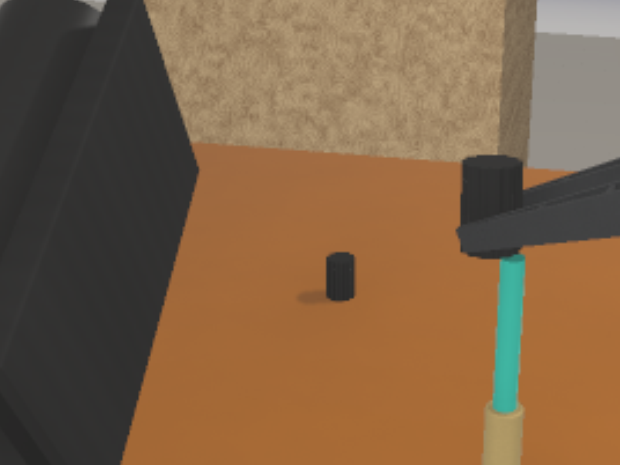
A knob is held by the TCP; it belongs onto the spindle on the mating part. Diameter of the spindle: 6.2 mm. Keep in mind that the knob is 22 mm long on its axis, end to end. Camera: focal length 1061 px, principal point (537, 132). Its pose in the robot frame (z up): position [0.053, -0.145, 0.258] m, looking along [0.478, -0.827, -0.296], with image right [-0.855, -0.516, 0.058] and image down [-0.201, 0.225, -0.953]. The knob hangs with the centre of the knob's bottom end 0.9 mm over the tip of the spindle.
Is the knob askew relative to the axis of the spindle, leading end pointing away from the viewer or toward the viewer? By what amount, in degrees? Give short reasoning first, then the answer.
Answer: If it were straight, the knob would be seen about 66° from end-on
It's seen about 72° from end-on
Its top leans 72 - 66 = 6° away from the viewer, so its leading end points toward the viewer
Final answer: 6° toward
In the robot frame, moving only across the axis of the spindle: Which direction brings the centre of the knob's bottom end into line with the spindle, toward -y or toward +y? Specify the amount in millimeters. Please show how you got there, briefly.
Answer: Move to the right ≈ 5.5 mm, along [-0.85, -0.53, 0.00]
Move away from the viewer ≈ -1.9 mm, along [0.53, -0.85, 0.00]
y: 5.5 × -0.53 + -1.9 × -0.85 = -1.3 mm
Final answer: 1.3 mm -y
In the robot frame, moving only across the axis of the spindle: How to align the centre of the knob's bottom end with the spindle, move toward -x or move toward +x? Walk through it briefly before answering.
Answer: Move to the right ≈ 5.5 mm, along [-0.85, -0.53, 0.00]
Move away from the viewer ≈ -1.9 mm, along [0.53, -0.85, 0.00]
x: 5.5 × -0.85 + -1.9 × 0.53 = -5.7 mm
Final answer: -x
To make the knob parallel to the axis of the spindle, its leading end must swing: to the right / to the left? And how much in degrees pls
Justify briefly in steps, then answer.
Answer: Leading end at (490, 249)
20 mm back along its center line: (492, 170)
If it were straight, that would be at (494, 172)
The difference has a component of 2.8 px to the left
At about 4.16 px/mm, that's 2.8 / 4.16 = 0.7 mm
Its top leans asin(0.7 / 20) = 2° that way, so its leading end points to the right
Final answer: 2° left
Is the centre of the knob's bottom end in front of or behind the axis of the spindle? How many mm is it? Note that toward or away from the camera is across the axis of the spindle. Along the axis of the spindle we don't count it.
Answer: 1.9 mm behind
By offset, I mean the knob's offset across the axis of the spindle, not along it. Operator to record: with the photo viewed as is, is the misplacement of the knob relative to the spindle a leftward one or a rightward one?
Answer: Leftward
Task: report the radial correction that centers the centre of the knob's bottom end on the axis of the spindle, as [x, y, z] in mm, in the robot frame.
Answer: [-5.7, -1.3, 0.0]
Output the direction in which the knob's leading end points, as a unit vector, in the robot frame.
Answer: [-0.08, 0.06, -0.99]
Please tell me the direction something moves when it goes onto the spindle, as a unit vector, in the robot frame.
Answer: [0.00, 0.00, -1.00]
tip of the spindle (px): (513, 257)
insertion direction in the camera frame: [-0.06, 0.95, 0.30]
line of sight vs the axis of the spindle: 66°
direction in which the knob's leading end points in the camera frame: [-0.02, 0.98, 0.20]
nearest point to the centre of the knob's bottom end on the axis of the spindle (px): (513, 253)
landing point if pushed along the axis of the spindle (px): (490, 253)
